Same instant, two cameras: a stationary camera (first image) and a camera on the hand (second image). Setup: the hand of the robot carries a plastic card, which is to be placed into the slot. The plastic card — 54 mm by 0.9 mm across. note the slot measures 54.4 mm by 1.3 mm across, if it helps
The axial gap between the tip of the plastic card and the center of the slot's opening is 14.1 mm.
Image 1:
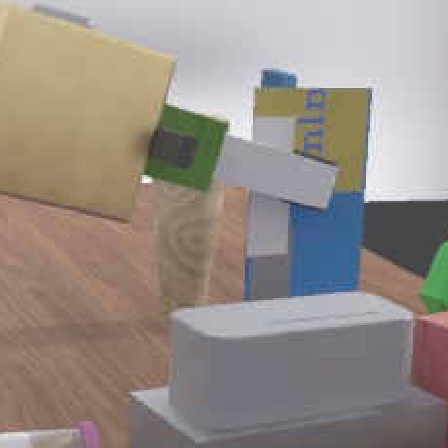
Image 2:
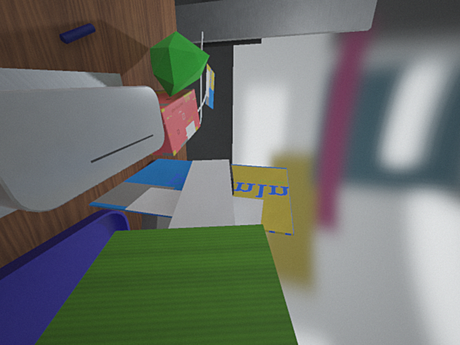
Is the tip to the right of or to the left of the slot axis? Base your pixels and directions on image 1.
Left

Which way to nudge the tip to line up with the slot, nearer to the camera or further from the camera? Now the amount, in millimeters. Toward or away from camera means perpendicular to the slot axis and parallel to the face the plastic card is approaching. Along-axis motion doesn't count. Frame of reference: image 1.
20 mm further

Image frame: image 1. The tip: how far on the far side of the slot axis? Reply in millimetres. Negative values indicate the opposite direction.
-20

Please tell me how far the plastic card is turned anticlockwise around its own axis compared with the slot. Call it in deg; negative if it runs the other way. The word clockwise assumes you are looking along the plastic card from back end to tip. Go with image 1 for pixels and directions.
0

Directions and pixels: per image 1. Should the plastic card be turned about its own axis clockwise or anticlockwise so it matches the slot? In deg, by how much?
0°
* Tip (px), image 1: (302, 296)
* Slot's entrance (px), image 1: (325, 317)
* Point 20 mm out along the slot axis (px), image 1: (328, 272)
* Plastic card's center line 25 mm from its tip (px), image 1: (306, 236)
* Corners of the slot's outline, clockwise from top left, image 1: (270, 323), (375, 311), (377, 312), (272, 324)
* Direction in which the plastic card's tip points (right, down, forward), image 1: [-0.08, 0.98, 0.21]
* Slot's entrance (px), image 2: (128, 145)
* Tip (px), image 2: (131, 176)
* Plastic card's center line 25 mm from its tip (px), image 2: (171, 180)
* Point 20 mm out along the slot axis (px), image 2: (155, 147)
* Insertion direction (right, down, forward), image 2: [-0.97, -0.08, 0.21]
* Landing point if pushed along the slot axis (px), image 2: (110, 174)
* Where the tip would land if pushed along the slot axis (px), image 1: (300, 329)
